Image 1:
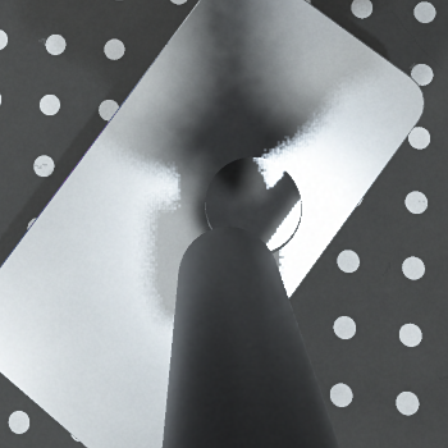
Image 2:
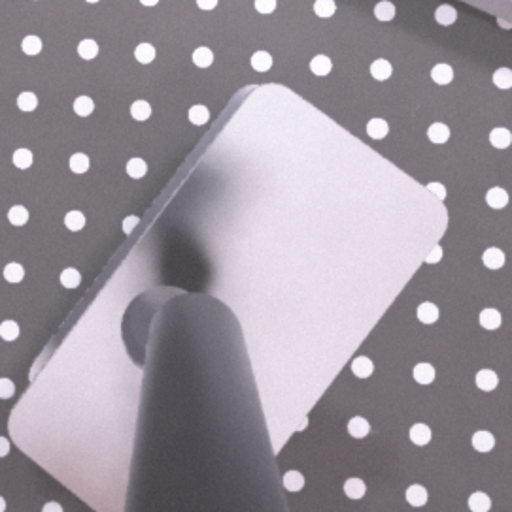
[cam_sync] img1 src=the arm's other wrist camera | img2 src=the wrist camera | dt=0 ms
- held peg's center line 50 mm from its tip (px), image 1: (242, 393)
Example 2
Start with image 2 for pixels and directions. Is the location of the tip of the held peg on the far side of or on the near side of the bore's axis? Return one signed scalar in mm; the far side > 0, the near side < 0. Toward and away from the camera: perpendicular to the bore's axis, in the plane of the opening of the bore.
-9.0
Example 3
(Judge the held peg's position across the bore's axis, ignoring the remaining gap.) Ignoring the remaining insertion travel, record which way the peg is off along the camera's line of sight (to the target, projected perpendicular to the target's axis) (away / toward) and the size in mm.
Toward, 9.0 mm
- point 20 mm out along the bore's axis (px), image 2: (167, 360)
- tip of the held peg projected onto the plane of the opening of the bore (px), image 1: (228, 240)
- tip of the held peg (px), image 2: (195, 340)
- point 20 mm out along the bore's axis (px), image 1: (256, 226)
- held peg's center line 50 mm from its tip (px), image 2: (202, 458)
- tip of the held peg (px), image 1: (228, 278)
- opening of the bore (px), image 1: (253, 206)
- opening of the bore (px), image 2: (165, 331)
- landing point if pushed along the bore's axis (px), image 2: (189, 300)
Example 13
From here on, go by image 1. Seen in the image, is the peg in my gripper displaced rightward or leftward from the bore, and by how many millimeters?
Leftward, 8.0 mm
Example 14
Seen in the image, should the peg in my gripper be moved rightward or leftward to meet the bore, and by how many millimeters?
Rightward, 8.0 mm
